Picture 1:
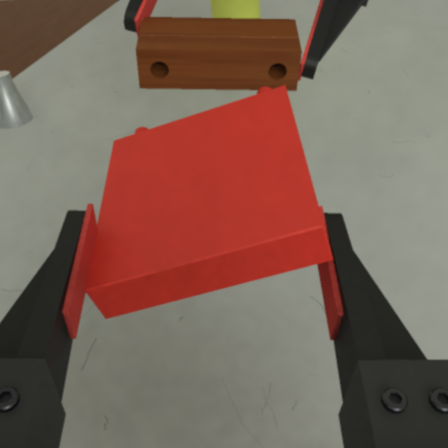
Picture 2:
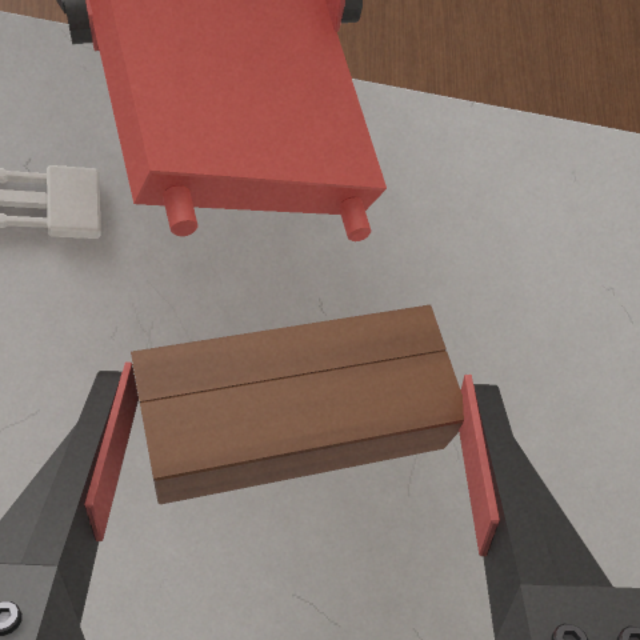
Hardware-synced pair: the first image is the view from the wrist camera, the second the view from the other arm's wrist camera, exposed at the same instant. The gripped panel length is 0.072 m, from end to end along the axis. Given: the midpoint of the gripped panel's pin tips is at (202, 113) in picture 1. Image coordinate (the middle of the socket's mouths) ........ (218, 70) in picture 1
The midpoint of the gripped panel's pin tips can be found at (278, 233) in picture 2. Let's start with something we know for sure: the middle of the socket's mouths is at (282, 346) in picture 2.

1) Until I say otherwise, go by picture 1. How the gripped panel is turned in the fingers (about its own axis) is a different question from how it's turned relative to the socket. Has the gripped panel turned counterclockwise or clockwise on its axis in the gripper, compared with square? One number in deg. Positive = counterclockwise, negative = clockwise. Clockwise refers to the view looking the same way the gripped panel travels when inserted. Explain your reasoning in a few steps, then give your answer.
Across its tip, its midline runs from (135, 135) to (273, 91)
Square in the fingers, that would run from (129, 113) to (275, 113)
So it's rolled about 20° counterclockwise
So: 20
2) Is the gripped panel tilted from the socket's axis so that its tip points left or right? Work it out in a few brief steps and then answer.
Tip at (202, 113)
50 mm back along its center line: (205, 212)
If it were straight, that would be at (199, 228)
The difference has a component of 5.7 px right
At about 3.95 px/mm, that's 5.7 / 3.95 = 1.4 mm
Its rear end leans asin(1.4 / 50) = 2° that way, so its tip points left
So: Left
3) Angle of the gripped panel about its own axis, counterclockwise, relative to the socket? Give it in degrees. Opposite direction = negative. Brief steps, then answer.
Across its tip, its midline runs from (135, 135) to (273, 91)
Matched to the socket, that would run from (129, 114) to (275, 113)
So it's rolled about 20° counterclockwise
So: 20
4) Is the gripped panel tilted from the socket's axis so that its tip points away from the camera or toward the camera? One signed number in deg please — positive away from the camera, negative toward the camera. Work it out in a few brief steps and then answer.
Tip at (202, 113)
50 mm back along its center line: (205, 212)
If it were straight, that would be at (199, 228)
The difference has a component of 14.4 px toward the camera
At about 2.76 px/mm, that's 14.4 / 2.76 = 5.2 mm
Its rear end leans asin(5.2 / 50) = 6° that way, so its tip points away from the camera
So: 6
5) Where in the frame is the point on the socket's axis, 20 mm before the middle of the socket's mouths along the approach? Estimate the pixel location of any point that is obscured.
(218, 103)
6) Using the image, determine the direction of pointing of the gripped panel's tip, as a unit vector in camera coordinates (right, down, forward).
[-0.04, -0.66, 0.75]
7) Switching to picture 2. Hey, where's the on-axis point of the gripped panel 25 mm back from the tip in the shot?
(250, 130)
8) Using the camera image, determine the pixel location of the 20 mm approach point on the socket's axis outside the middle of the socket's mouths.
(259, 258)
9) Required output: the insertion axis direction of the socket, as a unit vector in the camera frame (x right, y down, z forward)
[0.23, 0.91, -0.35]
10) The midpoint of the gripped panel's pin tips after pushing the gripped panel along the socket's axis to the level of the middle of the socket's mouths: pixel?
(308, 342)
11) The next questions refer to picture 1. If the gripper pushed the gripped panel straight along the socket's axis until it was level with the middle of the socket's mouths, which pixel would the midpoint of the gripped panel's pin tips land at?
(203, 71)
